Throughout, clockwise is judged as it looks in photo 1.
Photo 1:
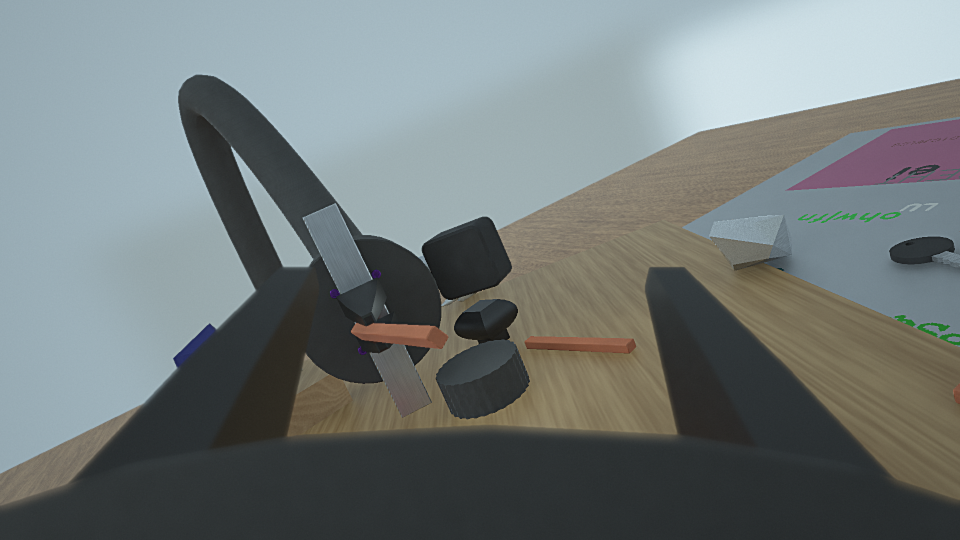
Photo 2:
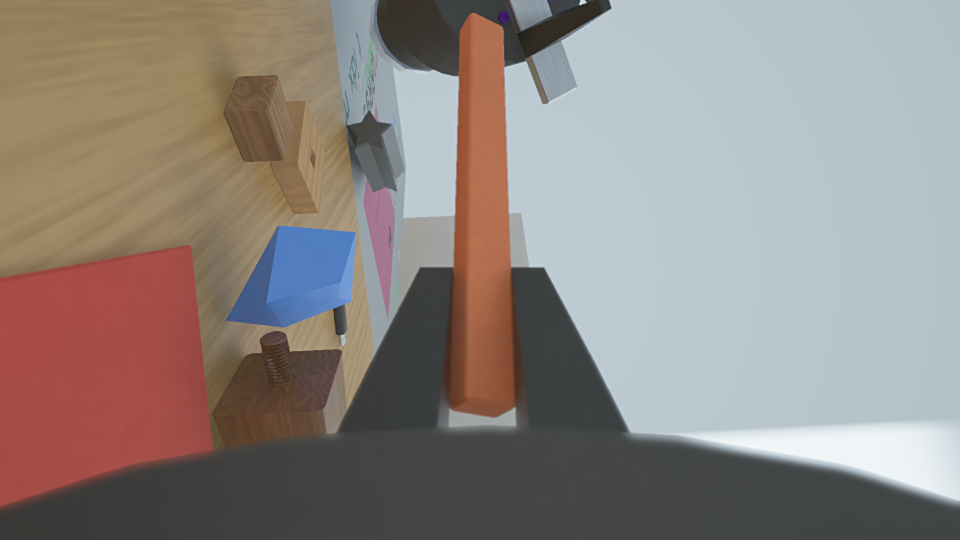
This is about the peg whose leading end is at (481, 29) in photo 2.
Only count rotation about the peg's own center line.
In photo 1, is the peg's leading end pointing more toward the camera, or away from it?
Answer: Toward

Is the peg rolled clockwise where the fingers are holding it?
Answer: No
